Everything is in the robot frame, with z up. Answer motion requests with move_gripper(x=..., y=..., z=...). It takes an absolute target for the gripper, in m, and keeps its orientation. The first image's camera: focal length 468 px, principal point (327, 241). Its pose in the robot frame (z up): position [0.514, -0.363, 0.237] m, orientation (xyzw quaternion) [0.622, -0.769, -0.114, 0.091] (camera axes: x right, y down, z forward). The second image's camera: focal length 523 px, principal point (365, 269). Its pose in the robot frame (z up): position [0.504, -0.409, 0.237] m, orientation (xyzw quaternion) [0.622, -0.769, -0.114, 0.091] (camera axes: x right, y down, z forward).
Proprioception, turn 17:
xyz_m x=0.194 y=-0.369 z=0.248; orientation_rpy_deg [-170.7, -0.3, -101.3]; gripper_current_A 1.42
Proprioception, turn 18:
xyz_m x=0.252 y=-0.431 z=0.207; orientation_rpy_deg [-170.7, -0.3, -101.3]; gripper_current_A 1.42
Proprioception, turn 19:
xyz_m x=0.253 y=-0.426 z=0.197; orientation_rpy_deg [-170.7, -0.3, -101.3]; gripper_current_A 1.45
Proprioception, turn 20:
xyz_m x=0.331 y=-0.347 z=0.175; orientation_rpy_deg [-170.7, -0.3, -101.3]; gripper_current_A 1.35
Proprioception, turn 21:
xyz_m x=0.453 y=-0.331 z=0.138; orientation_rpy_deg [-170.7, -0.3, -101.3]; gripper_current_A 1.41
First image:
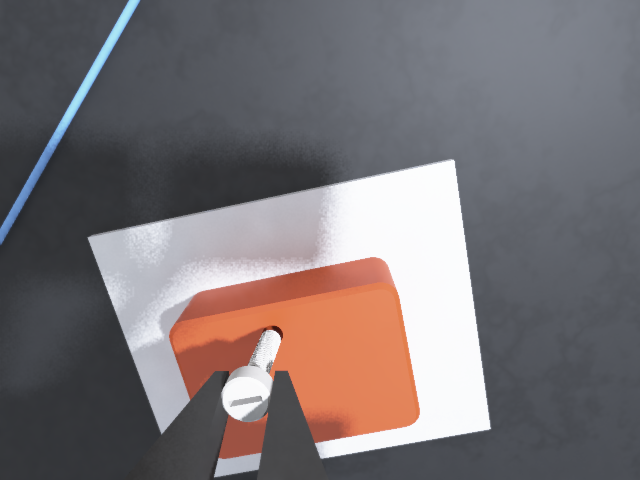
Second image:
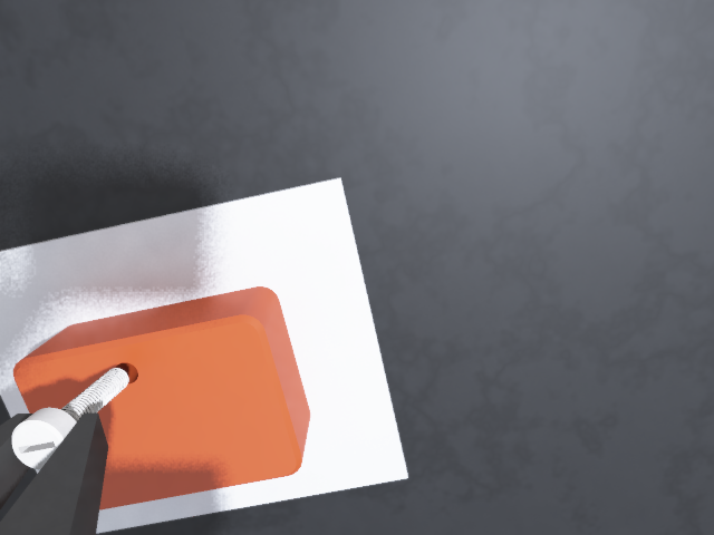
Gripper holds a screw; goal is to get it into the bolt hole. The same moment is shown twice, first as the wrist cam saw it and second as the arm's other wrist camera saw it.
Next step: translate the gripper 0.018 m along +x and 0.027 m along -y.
move_gripper(x=0.471, y=-0.358, z=0.138)
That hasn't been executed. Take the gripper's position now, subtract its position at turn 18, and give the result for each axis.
x=0.201 y=0.100 z=-0.069
